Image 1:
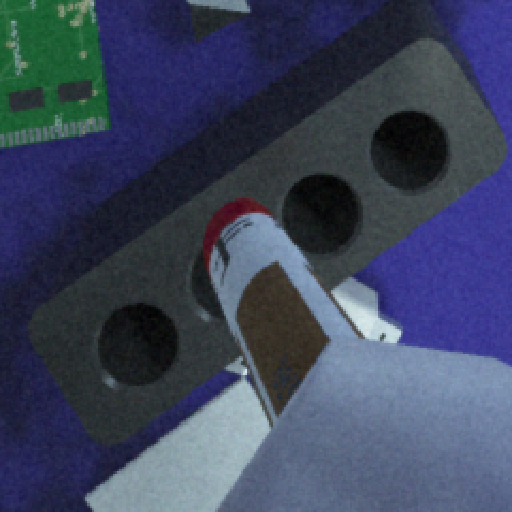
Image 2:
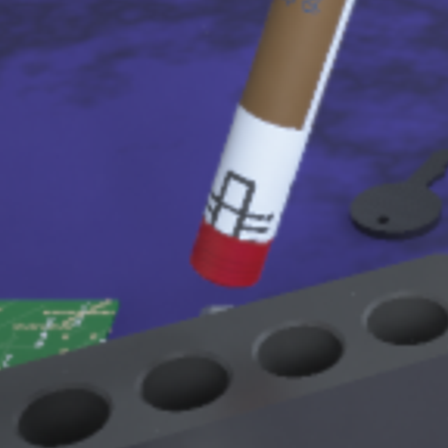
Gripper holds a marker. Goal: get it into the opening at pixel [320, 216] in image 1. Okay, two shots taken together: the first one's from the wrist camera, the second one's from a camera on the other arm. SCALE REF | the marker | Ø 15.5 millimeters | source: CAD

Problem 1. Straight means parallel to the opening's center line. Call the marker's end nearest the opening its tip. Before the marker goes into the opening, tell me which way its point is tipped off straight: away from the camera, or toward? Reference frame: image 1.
Away
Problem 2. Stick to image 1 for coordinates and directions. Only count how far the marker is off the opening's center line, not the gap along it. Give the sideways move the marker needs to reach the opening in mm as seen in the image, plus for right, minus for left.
+17.3 mm
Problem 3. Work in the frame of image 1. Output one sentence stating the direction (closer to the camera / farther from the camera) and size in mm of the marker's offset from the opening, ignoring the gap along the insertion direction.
The marker is 1.9 mm closer to the camera.
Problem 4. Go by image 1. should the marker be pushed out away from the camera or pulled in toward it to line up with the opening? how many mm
pushed out away from the camera, 1.9 mm
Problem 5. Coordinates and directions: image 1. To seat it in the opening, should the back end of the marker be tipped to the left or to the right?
left
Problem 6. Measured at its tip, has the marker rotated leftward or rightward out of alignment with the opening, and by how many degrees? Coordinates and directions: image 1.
Leftward, 17°
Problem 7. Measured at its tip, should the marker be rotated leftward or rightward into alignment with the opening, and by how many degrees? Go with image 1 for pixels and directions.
Rightward, 17°
